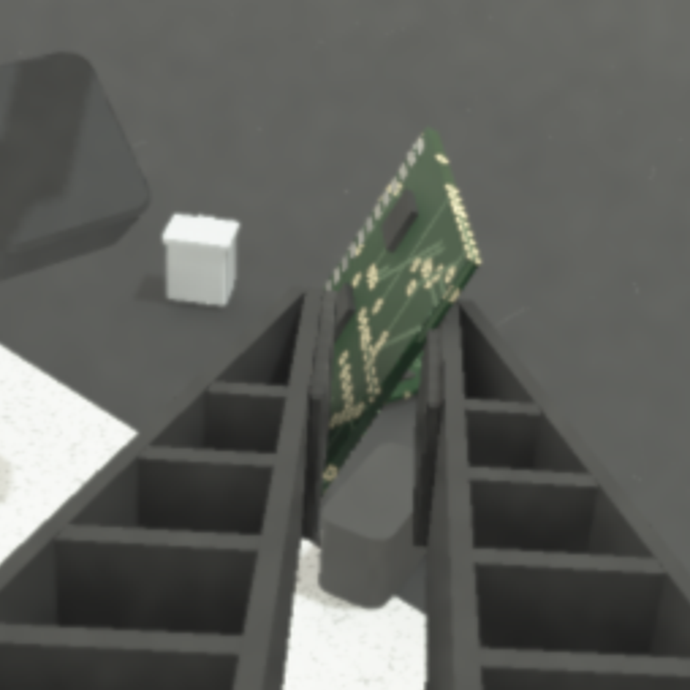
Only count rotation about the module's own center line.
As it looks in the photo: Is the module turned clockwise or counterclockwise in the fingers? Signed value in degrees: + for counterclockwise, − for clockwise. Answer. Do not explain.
-26.9
